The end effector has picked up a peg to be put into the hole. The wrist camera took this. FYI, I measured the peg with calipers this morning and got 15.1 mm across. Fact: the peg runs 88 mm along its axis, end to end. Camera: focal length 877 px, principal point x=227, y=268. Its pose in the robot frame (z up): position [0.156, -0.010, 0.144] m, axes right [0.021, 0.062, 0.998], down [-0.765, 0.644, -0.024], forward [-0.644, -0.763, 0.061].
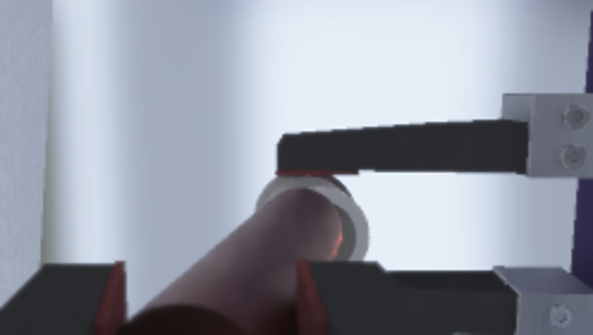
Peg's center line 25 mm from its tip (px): x=282, y=254
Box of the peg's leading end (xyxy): [258, 187, 342, 270]

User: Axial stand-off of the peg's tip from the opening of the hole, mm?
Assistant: Hard to tell from nearly end-on: roughly 9 to 28 mm. A look from the side would settle it.
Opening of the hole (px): x=319, y=238
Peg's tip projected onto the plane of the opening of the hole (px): x=289, y=213

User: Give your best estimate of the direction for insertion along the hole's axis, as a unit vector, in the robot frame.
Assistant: [-0.48, -0.88, 0.05]

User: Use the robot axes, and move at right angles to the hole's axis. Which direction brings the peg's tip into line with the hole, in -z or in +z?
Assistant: +z

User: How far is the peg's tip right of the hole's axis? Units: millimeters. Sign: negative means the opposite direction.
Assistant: -6.0

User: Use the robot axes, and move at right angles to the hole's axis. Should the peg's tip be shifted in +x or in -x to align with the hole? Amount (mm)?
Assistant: 4.4 mm -x
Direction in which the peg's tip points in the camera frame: [0.19, -0.19, 0.96]
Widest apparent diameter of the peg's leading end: 84 px
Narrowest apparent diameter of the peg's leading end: 82 px
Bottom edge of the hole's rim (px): x=318, y=275

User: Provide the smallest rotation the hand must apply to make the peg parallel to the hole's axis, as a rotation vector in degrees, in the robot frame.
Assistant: [10, -6, 0]
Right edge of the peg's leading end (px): x=342, y=230

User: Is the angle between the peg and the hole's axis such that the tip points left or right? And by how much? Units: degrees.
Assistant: 12° right

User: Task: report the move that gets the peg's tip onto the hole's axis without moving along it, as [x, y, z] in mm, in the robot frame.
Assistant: [-4.4, 2.7, 6.0]
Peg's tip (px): x=300, y=229

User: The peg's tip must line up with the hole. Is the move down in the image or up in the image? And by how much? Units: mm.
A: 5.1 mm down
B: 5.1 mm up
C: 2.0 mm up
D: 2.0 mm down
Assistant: A
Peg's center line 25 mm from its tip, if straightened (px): x=316, y=255
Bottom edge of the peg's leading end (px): x=299, y=270
